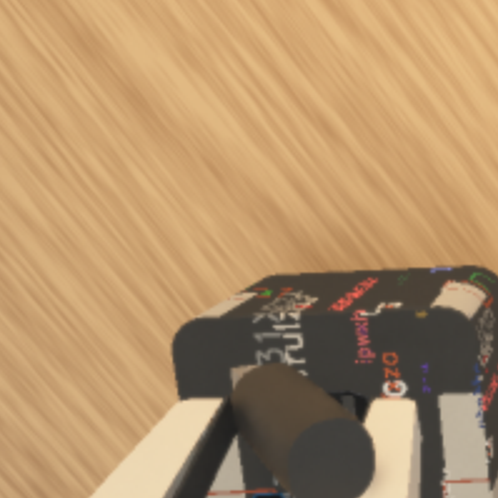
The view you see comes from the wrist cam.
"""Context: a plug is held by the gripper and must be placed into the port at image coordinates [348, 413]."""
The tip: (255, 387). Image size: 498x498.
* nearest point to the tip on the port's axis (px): (327, 438)
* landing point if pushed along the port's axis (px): (280, 365)
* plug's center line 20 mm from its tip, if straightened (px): (206, 428)
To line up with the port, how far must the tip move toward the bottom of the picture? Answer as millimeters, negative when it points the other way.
10
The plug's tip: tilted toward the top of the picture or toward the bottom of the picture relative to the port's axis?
down
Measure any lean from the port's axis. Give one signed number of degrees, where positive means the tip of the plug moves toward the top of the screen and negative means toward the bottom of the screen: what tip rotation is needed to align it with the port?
3
